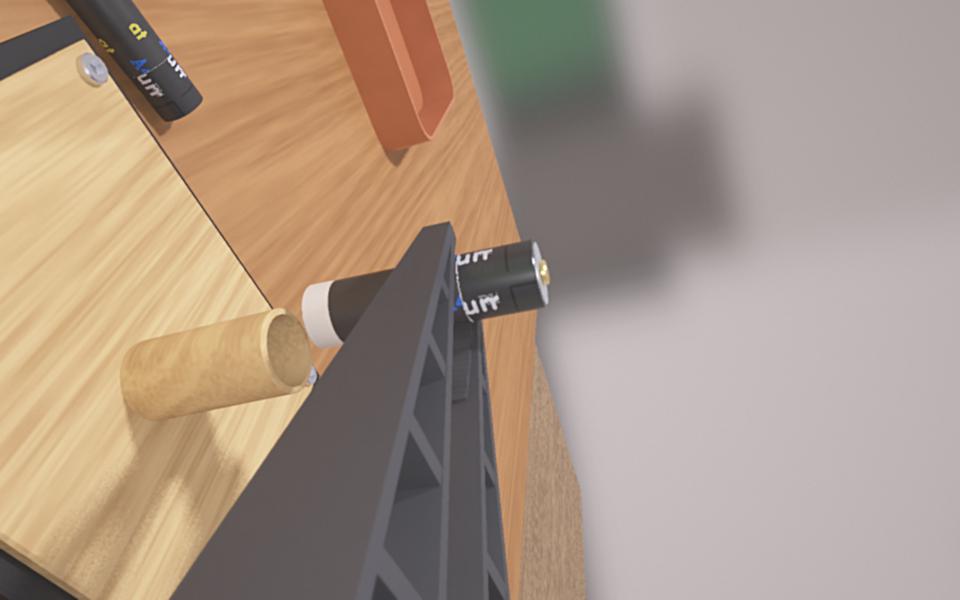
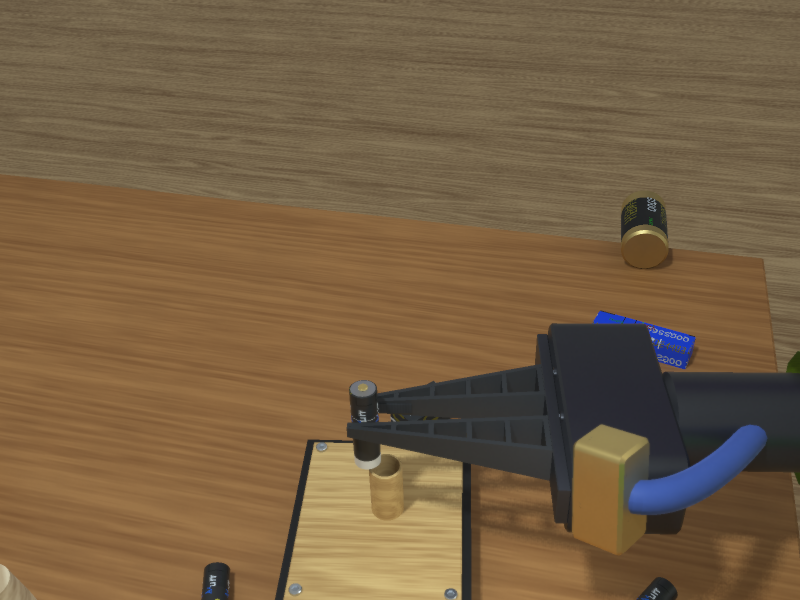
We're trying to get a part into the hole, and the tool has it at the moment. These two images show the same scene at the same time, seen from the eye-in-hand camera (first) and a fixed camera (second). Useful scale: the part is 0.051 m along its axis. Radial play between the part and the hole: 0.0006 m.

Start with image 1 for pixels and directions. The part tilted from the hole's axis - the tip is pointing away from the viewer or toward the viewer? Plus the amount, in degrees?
toward, 1°

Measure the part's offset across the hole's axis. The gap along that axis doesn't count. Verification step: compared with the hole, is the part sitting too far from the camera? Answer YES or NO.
YES

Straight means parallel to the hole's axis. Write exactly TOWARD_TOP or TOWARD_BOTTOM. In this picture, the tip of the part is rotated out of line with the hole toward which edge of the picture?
TOWARD_TOP

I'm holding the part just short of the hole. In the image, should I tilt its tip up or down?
Down

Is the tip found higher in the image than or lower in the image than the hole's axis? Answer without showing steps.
higher
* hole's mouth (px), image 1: (289, 350)
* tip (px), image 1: (317, 316)
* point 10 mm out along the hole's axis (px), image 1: (331, 340)
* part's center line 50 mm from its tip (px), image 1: (541, 273)
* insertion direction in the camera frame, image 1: [-0.95, 0.21, 0.22]
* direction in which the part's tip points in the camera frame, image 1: [-0.96, 0.18, 0.20]
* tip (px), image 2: (367, 460)
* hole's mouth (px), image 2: (385, 465)
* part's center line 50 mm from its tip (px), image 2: (362, 388)
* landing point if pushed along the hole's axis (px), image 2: (368, 465)
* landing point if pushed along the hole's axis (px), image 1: (301, 320)

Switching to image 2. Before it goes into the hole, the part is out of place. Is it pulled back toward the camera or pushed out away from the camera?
Pushed out
